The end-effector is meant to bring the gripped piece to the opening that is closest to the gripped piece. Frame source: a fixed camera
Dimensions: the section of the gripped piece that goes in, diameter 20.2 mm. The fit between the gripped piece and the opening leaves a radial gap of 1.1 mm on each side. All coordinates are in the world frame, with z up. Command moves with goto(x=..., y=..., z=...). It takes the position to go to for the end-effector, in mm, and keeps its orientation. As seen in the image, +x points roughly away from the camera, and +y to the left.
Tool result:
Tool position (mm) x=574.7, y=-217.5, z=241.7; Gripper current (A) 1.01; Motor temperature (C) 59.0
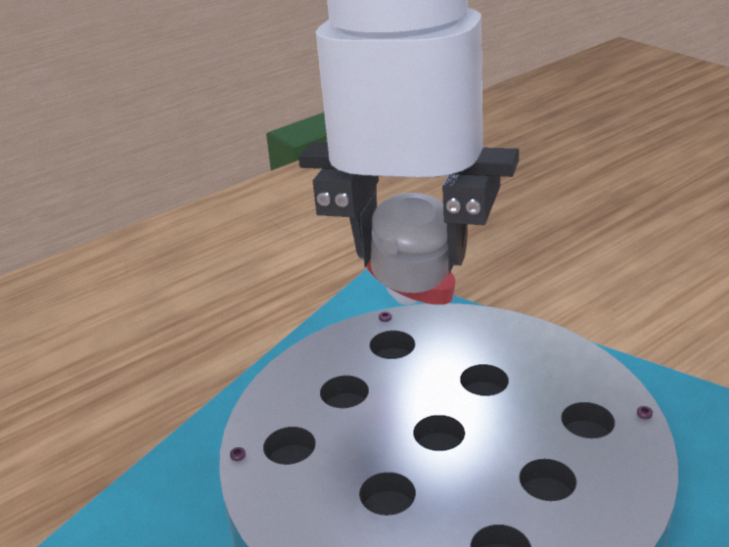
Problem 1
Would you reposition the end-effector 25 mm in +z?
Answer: goto(x=574.7, y=-217.5, z=266.7)
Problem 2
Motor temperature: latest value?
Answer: 59.0 C
